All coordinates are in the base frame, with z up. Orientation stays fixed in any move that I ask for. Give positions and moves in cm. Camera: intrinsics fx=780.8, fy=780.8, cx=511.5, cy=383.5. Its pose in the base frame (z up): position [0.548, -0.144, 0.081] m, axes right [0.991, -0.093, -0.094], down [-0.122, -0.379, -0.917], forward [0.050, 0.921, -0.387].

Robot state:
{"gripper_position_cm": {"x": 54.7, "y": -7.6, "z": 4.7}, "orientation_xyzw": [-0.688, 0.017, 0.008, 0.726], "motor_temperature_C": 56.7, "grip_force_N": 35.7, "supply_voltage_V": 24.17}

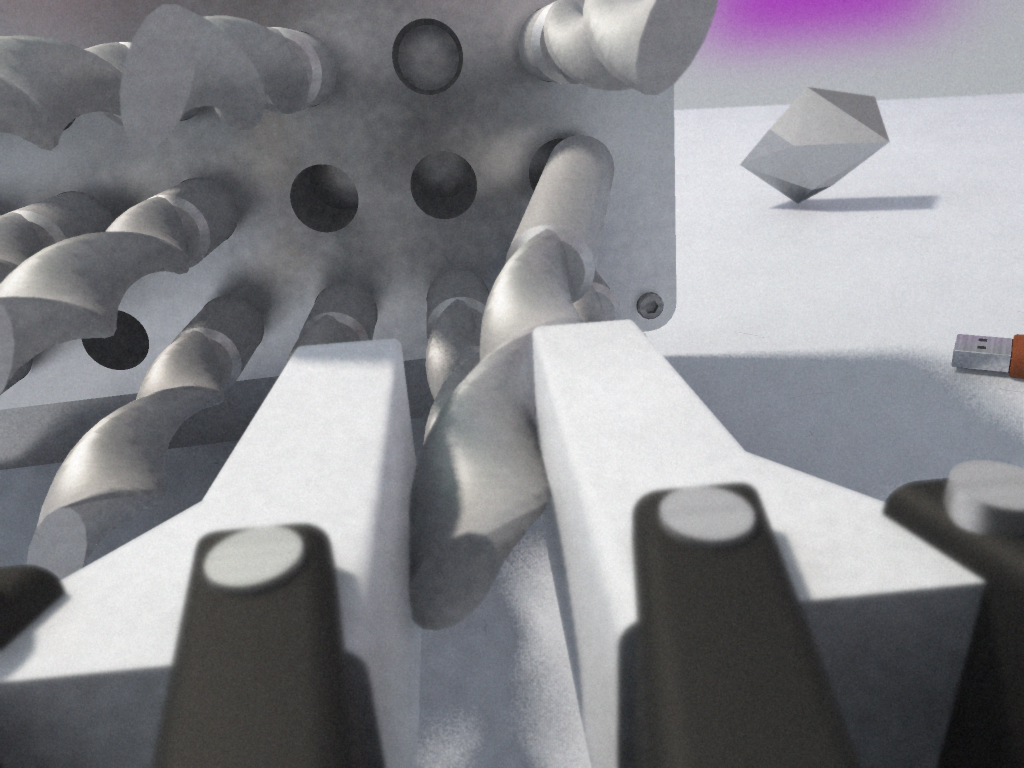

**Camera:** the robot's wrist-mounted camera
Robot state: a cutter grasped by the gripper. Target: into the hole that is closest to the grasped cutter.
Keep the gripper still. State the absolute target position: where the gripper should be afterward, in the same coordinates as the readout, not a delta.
{"x": 54.7, "y": -7.6, "z": 4.7}
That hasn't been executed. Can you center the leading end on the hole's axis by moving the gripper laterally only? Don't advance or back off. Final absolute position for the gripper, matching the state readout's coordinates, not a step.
{"x": 54.4, "y": -7.6, "z": 4.6}
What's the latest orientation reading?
[-0.688, 0.017, 0.008, 0.726]
